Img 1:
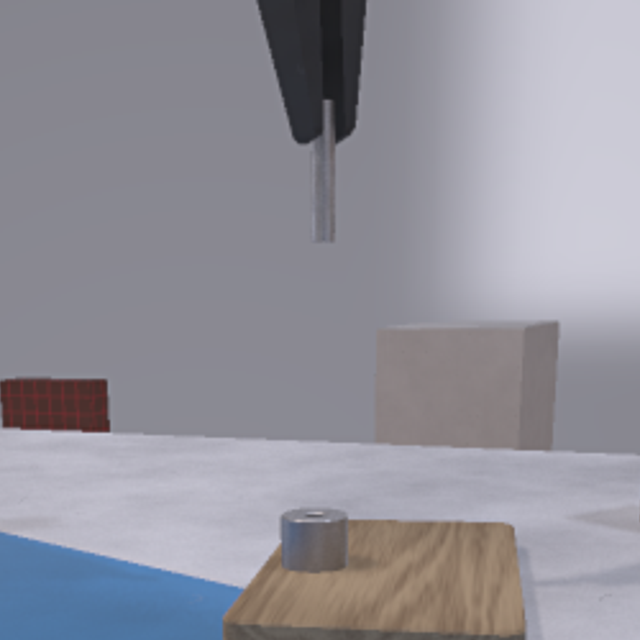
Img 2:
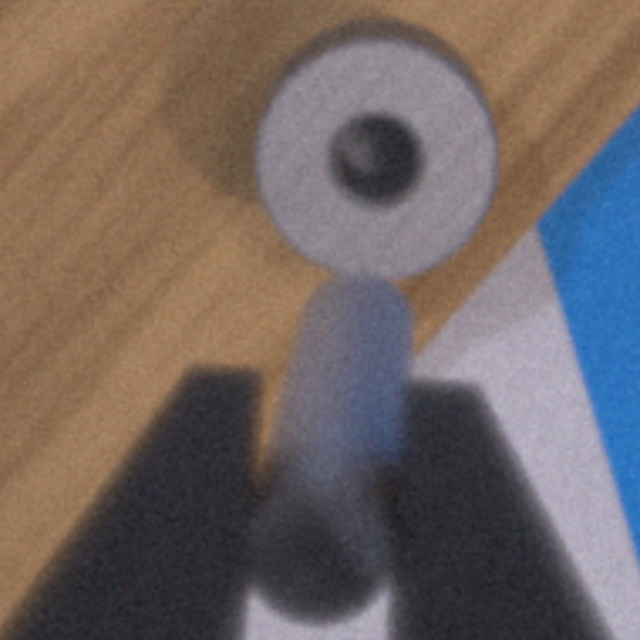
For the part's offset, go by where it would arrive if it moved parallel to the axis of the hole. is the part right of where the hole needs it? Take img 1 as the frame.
yes

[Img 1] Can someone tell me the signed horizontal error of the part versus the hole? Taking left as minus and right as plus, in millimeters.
+2.3 mm

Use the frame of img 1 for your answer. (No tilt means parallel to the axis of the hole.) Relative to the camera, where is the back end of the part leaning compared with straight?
Away from the camera

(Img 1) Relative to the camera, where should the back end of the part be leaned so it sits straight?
Toward the camera

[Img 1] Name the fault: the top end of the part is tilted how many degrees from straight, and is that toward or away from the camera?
4 degrees away from the camera

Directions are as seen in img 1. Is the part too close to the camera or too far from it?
Too close

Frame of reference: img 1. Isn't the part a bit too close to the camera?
Yes
